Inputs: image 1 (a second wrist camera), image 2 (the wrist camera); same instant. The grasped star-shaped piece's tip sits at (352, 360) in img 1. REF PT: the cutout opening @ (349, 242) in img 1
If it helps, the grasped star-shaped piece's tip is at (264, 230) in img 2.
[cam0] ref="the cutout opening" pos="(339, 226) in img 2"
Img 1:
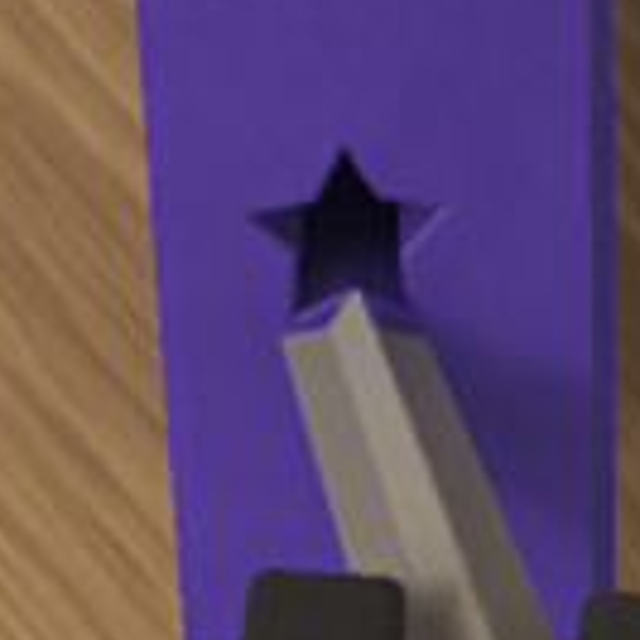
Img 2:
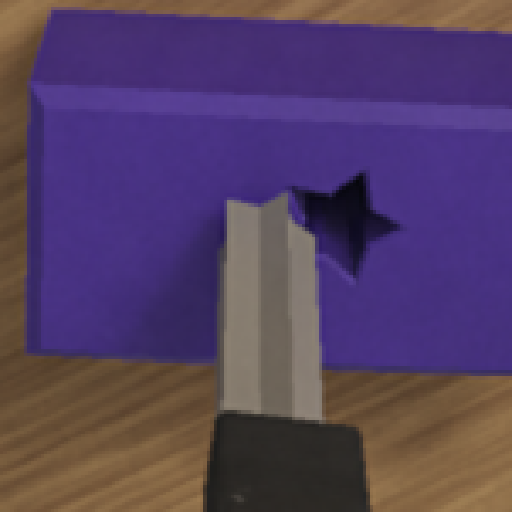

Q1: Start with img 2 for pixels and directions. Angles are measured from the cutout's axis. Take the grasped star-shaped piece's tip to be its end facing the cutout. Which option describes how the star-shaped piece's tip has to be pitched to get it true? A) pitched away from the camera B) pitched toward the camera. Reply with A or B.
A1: A
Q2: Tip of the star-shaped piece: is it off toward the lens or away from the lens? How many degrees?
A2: Toward the lens, 8°
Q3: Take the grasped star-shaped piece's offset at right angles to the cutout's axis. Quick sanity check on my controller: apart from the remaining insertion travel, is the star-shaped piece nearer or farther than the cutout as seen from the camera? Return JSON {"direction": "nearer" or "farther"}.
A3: {"direction": "nearer"}
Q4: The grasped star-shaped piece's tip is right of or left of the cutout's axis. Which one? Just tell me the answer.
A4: left
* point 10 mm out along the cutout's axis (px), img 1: (348, 291)
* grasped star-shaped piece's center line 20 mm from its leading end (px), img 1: (392, 473)
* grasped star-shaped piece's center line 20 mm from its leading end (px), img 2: (265, 341)
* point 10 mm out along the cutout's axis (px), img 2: (343, 268)
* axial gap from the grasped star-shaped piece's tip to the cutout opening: 2 mm
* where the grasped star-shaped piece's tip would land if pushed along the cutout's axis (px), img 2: (264, 222)
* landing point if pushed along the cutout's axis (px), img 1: (352, 349)
